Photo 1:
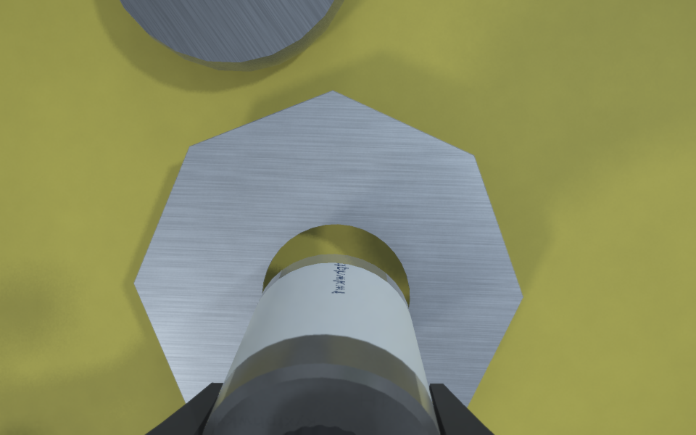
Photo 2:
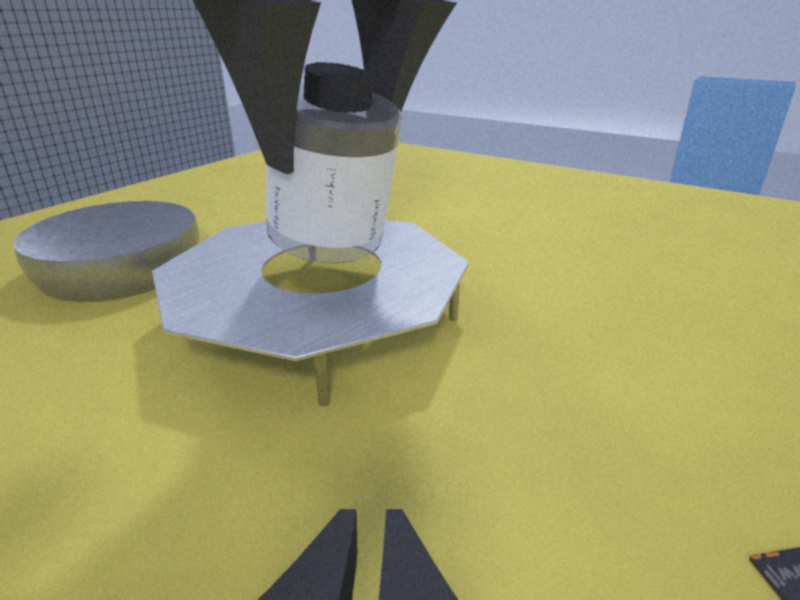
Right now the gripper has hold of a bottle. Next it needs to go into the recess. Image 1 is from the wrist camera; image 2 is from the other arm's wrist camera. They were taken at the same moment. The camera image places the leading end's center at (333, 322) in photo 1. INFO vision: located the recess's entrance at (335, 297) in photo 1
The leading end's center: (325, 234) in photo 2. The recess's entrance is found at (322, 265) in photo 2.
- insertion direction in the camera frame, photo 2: [0.00, 0.87, 0.49]
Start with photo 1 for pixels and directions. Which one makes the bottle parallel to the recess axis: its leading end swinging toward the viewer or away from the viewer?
away
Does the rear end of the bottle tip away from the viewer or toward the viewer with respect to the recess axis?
away
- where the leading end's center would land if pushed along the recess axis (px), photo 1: (335, 307)
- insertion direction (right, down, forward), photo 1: [0.02, -0.10, 0.99]
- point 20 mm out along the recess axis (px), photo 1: (333, 313)
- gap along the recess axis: 18.5 mm
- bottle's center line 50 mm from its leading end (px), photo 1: (325, 425)
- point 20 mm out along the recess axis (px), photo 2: (319, 229)
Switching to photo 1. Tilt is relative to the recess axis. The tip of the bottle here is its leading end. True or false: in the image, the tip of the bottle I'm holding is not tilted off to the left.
False
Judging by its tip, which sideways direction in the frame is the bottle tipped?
Left
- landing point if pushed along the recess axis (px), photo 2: (327, 267)
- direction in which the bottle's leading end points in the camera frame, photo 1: [0.00, -0.30, 0.95]
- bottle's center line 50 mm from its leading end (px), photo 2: (334, 135)
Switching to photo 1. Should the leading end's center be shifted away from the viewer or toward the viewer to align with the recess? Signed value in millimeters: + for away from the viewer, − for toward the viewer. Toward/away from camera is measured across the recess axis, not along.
-4.1
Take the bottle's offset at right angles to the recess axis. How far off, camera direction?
4.1 mm too far from the camera.
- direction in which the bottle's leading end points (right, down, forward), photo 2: [-0.16, 0.80, 0.58]
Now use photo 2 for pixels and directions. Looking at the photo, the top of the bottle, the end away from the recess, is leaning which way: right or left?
right
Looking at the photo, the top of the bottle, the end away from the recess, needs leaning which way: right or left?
left
